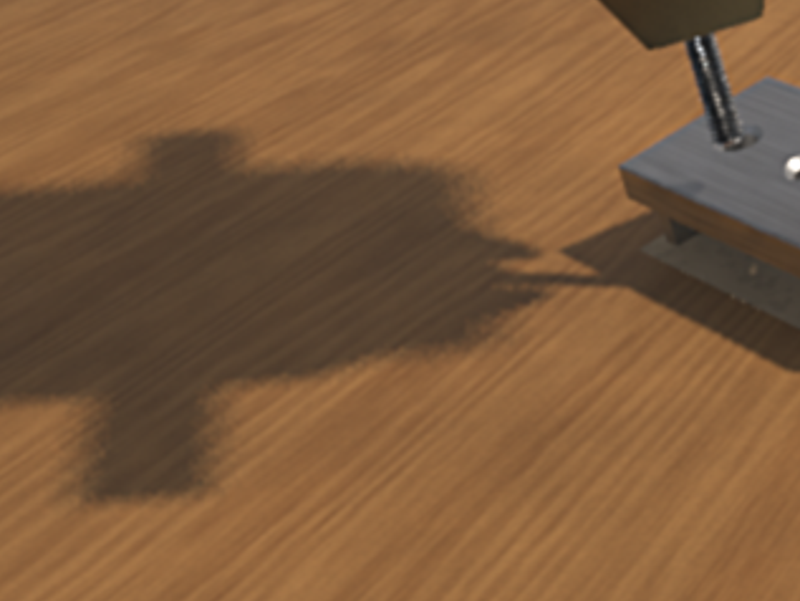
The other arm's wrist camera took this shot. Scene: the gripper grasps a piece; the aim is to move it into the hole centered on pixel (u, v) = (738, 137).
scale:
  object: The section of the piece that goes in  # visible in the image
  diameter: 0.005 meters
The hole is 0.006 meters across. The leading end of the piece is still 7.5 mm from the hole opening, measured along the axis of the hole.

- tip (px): [728, 139]
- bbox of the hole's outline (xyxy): [720, 128, 756, 147]
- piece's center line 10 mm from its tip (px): [711, 80]
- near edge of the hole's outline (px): [740, 146]
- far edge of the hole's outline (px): [736, 129]
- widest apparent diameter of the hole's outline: 37 px
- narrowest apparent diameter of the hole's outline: 17 px
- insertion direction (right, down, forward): [0.25, 0.86, 0.45]
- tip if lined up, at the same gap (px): [727, 97]
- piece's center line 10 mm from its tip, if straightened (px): [712, 82]
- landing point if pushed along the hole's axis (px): [740, 180]
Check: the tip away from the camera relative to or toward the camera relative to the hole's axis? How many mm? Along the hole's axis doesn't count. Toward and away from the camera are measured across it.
13.7 mm toward
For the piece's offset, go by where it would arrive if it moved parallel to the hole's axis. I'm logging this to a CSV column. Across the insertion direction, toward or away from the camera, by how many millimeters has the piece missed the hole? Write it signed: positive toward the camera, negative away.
13.7
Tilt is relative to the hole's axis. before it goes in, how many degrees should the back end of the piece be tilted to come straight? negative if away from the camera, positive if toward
+6°
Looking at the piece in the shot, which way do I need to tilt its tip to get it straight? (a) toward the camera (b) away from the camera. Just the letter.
b
